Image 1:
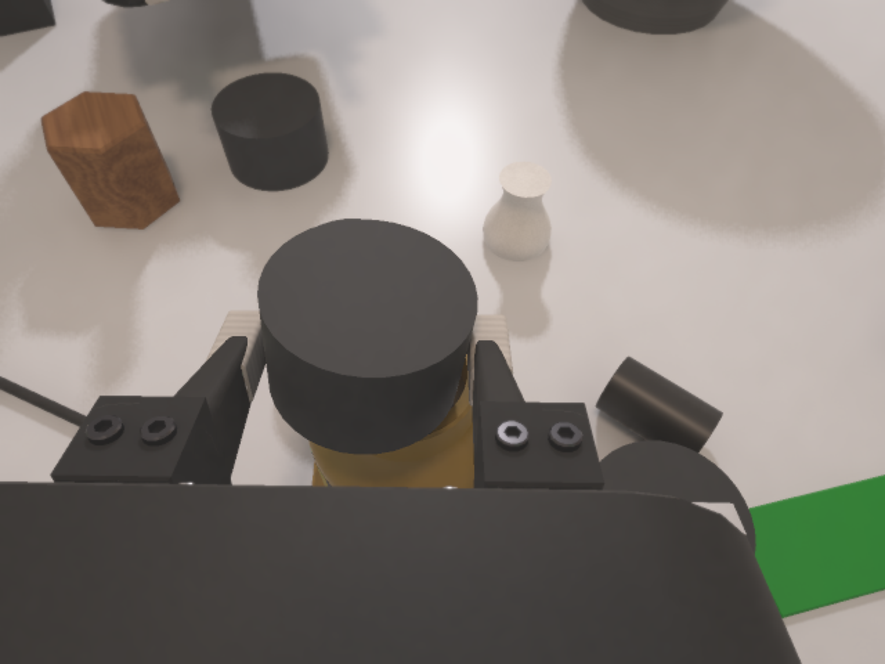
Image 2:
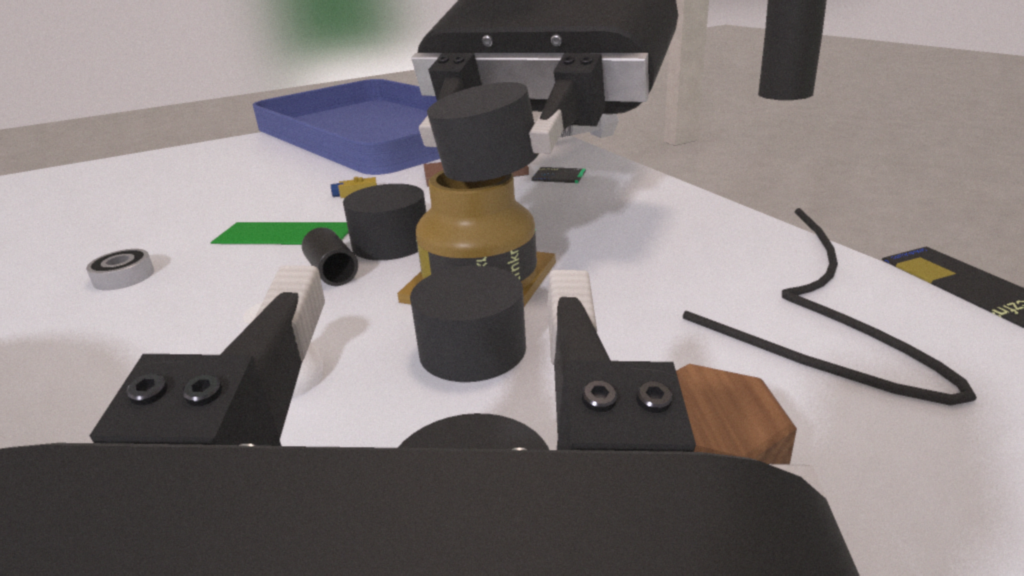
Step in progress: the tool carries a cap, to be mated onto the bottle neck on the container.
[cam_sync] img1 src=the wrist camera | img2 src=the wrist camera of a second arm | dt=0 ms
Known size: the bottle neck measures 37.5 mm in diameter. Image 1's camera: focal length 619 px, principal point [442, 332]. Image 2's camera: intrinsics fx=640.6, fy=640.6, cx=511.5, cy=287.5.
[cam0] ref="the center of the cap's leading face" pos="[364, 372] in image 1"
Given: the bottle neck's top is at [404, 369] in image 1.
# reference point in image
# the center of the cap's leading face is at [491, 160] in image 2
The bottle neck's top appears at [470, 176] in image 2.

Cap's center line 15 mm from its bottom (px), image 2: [483, 127]
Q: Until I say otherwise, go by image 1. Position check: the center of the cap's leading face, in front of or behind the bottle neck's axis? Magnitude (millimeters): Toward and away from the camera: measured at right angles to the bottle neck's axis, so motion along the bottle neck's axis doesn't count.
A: 3.3 mm in front
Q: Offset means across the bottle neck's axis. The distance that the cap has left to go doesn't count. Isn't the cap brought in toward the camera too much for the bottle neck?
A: Yes
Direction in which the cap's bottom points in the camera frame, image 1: [-0.14, 0.65, 0.75]
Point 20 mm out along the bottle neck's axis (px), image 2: [466, 131]
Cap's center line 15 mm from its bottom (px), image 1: [367, 329]
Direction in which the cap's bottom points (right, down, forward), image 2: [0.21, 0.83, 0.52]
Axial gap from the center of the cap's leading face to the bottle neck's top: 6.5 mm
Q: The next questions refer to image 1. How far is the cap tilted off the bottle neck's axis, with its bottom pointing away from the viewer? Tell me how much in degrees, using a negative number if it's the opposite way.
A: -5
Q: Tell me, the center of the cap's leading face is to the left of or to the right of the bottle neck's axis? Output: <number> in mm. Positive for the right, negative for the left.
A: -9.1
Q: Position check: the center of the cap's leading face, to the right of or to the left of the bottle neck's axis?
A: Left
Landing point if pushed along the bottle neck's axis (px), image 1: [367, 386]
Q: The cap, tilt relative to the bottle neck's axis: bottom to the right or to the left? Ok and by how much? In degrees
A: 8 degrees left
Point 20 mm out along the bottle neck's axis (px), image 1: [400, 322]
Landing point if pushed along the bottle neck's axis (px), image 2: [492, 174]
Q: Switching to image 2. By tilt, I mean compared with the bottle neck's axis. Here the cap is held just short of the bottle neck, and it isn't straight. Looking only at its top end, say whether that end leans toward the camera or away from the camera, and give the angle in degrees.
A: Toward the camera, 3°
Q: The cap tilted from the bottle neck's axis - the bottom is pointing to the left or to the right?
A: Right
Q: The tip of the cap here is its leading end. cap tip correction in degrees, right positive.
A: -9
